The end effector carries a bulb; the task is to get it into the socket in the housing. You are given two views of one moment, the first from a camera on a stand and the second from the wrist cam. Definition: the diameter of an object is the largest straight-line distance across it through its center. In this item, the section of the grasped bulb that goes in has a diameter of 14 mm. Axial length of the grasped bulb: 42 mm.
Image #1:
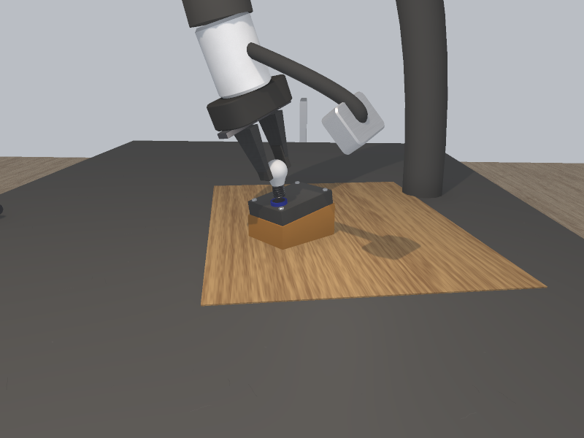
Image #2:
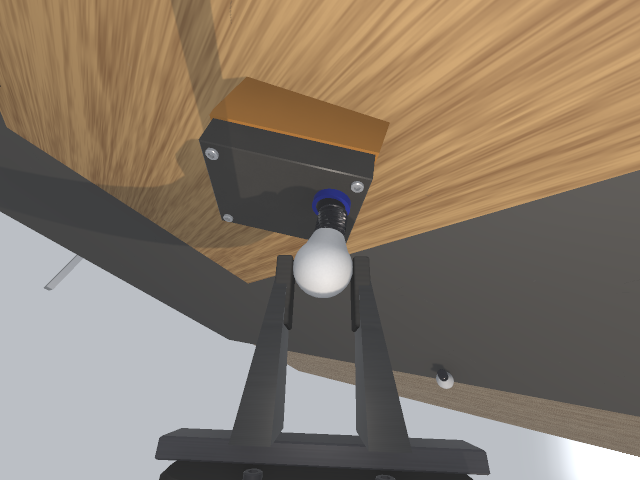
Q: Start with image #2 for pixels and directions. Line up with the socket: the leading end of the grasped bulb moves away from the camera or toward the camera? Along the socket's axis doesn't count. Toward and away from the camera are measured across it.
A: Away
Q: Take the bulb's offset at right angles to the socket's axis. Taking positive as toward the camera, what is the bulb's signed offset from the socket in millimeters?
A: +4.4 mm
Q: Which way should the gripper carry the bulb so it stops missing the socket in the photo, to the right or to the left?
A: It should carry it to the left.
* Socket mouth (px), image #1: (278, 200)
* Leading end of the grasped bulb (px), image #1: (279, 196)
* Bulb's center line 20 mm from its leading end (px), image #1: (277, 179)
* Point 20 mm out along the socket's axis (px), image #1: (276, 183)
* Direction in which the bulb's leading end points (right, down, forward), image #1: [0.11, 0.91, 0.39]
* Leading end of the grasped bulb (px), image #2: (333, 213)
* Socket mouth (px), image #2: (330, 208)
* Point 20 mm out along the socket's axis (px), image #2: (323, 241)
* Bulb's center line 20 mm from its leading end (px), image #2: (326, 248)
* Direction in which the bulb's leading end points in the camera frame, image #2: [0.19, -0.83, 0.53]
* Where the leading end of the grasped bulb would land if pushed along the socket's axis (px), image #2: (335, 203)
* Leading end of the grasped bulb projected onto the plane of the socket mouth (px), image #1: (280, 201)
